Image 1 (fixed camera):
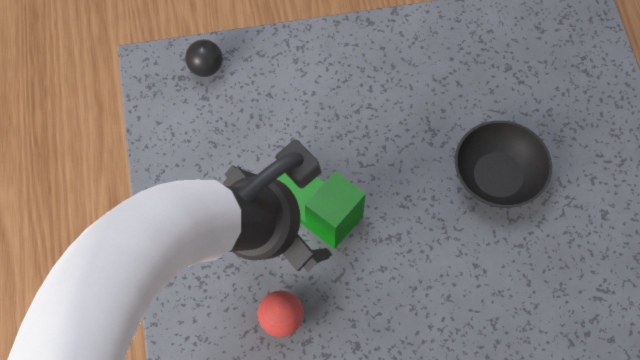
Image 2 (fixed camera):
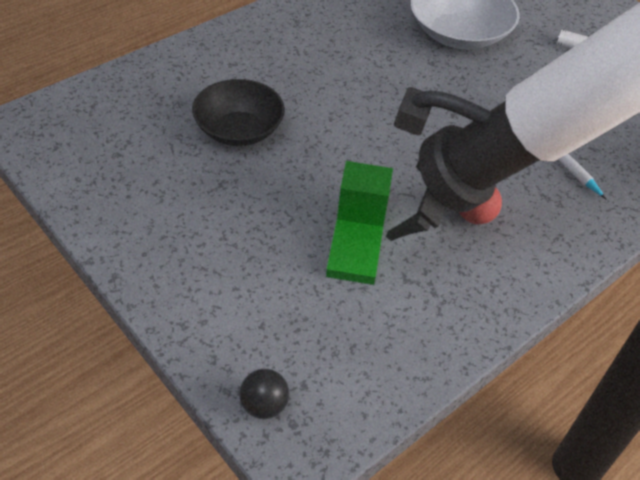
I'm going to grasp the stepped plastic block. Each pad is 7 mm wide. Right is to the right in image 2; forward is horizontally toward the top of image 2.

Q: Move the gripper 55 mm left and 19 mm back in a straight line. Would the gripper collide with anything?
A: Yes.
